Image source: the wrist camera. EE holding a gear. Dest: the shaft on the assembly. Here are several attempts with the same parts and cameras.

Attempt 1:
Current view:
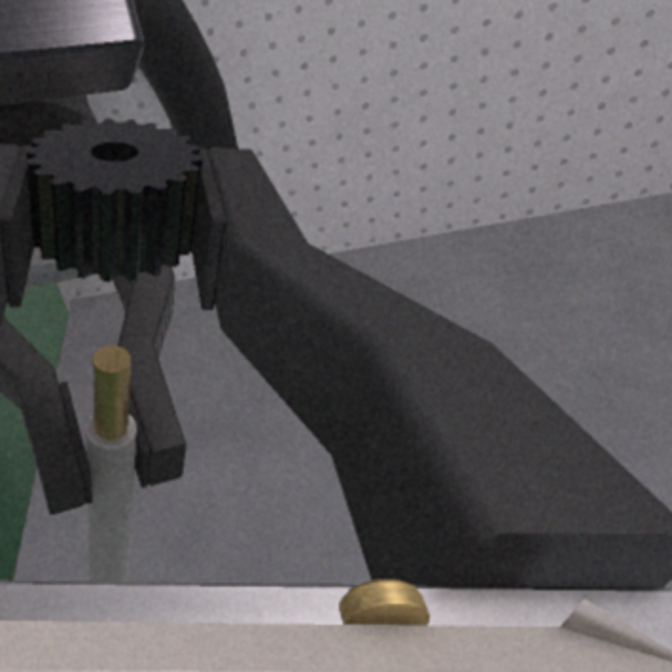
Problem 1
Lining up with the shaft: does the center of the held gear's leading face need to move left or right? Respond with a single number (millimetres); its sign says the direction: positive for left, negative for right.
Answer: 0
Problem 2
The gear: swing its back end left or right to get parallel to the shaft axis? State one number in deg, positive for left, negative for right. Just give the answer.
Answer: 0
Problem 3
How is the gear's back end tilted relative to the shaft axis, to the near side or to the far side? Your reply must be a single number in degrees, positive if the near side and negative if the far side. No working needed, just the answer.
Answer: 0
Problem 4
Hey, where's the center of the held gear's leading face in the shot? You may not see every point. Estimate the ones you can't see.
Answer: (113, 233)
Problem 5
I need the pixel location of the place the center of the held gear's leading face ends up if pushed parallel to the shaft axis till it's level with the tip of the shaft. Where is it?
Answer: (111, 358)

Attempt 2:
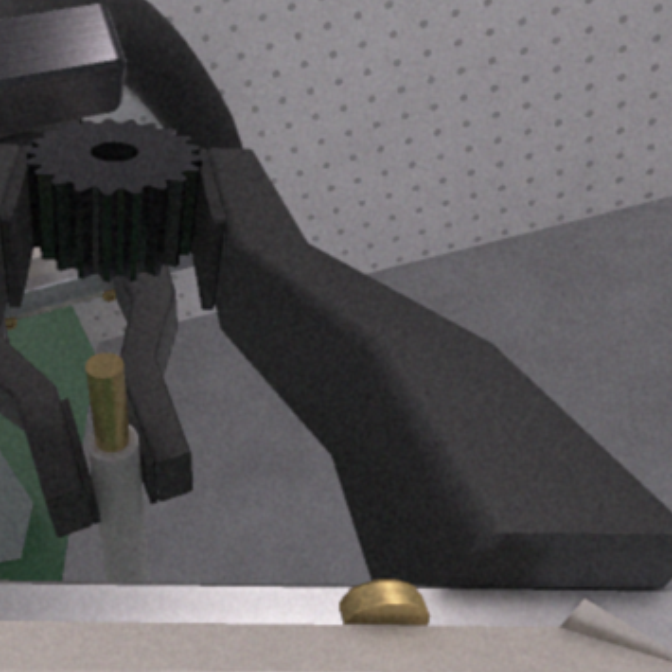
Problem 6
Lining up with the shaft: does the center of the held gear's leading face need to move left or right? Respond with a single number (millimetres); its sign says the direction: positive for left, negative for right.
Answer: 4
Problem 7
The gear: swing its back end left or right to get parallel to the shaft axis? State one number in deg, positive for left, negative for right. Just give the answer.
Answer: 5
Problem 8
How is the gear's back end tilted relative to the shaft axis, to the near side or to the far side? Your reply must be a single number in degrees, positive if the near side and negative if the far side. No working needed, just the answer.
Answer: 5
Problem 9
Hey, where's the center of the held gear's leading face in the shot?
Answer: (113, 233)
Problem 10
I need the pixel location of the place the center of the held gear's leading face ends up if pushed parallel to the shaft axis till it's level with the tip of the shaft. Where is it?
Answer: (124, 365)

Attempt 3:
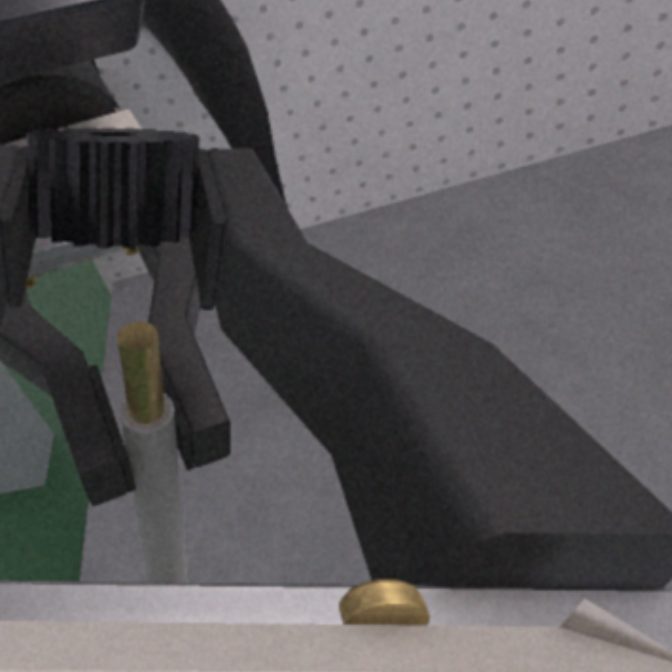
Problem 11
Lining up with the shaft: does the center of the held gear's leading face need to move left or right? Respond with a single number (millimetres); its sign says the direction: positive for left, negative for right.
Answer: -2
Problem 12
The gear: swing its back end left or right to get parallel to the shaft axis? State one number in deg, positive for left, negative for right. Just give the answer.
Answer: 8
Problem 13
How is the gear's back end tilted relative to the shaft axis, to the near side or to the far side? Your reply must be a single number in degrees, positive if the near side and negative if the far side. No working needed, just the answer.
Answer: -20
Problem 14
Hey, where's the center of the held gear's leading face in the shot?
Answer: (112, 226)
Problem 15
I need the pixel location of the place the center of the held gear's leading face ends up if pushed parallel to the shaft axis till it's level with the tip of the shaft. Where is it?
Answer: (125, 321)

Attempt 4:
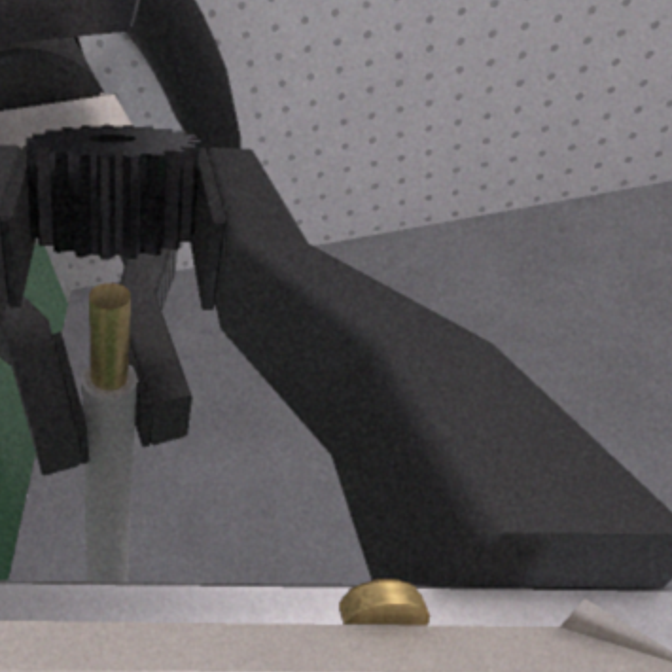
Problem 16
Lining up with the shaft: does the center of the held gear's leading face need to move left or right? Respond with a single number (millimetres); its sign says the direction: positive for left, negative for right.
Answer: 0
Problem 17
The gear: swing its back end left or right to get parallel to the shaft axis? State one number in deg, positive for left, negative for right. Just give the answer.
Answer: -1
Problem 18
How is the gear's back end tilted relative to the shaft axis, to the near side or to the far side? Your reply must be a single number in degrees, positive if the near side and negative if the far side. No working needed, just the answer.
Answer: -13
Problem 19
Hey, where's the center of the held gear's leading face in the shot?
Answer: (112, 229)
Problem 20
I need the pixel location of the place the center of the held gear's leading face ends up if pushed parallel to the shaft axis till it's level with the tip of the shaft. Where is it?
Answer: (111, 291)

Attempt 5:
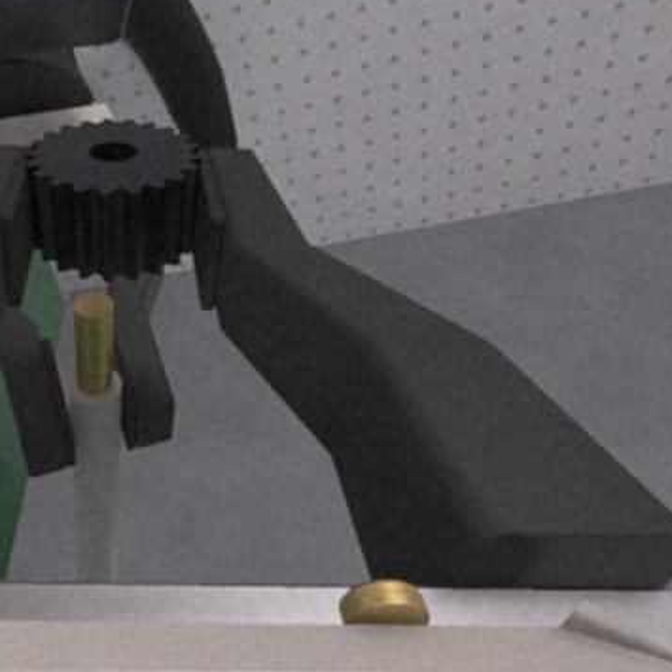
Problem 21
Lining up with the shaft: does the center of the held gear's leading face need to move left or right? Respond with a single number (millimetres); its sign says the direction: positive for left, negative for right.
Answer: 4
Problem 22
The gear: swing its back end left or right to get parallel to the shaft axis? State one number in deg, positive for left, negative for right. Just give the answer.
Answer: -1
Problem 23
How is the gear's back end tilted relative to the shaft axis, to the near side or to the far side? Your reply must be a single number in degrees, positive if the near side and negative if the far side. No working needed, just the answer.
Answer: 0
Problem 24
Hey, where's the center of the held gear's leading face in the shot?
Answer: (114, 233)
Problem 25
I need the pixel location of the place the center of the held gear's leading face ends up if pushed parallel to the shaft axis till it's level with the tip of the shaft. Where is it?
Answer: (113, 303)

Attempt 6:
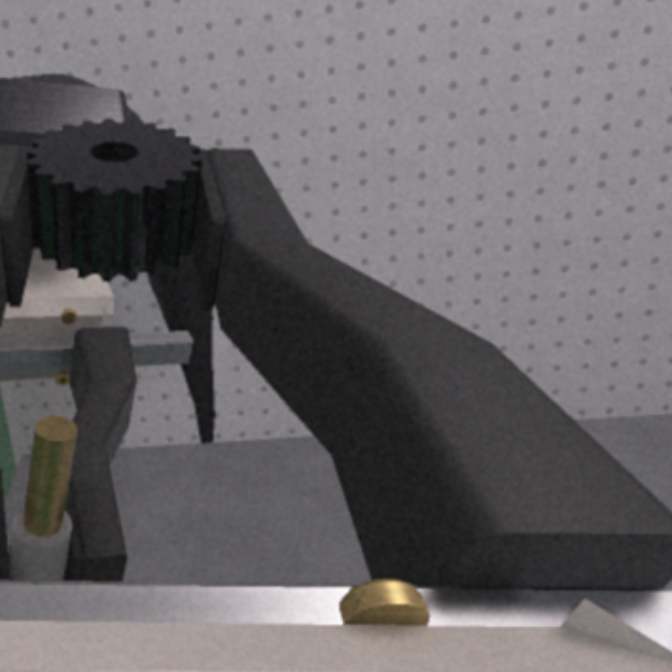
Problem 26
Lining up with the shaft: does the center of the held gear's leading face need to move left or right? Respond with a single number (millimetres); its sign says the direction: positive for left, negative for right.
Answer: 5
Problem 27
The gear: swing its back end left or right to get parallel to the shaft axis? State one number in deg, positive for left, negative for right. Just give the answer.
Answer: -7
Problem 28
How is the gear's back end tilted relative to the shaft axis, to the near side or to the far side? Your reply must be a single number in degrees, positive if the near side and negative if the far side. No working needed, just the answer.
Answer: 17
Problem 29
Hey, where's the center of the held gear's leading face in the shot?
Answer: (113, 233)
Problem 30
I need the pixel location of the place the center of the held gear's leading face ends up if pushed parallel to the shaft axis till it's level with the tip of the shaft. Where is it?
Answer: (85, 409)

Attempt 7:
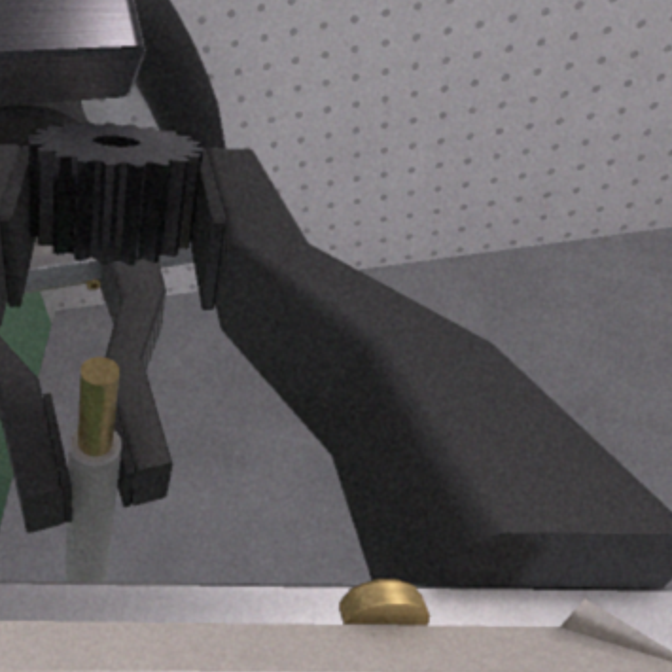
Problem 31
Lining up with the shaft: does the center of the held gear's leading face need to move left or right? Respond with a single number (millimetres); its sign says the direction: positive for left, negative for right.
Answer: 0
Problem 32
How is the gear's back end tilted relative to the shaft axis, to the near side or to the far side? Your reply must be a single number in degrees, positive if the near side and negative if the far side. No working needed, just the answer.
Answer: -9
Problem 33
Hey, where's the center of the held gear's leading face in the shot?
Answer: (110, 230)
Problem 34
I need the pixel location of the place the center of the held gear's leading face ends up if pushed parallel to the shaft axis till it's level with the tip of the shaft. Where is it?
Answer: (101, 358)

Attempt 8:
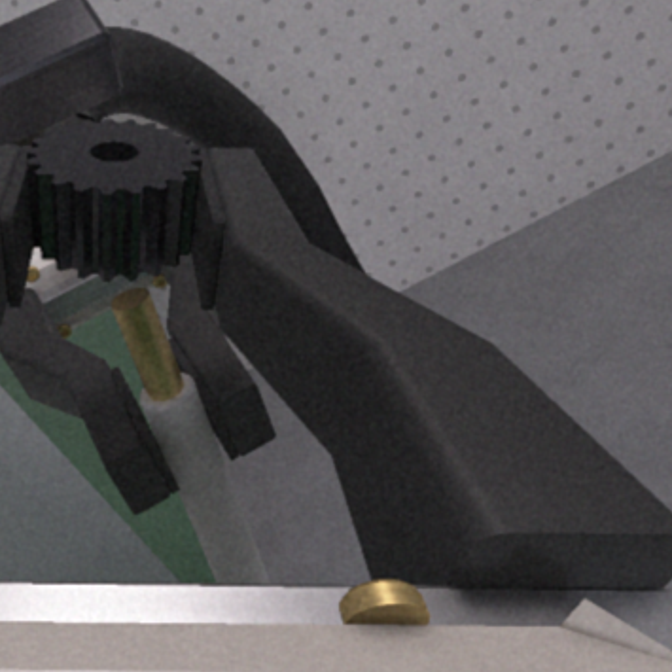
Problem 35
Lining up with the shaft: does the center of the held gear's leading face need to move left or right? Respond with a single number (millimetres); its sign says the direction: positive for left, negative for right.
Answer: 2
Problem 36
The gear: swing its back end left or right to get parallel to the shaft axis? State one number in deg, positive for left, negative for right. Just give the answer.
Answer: 18
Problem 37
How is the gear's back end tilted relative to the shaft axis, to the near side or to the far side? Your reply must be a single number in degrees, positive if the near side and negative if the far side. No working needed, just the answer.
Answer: 16
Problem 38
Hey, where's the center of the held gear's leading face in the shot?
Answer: (113, 233)
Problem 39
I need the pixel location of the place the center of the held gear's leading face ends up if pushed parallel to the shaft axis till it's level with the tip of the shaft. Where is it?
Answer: (138, 296)
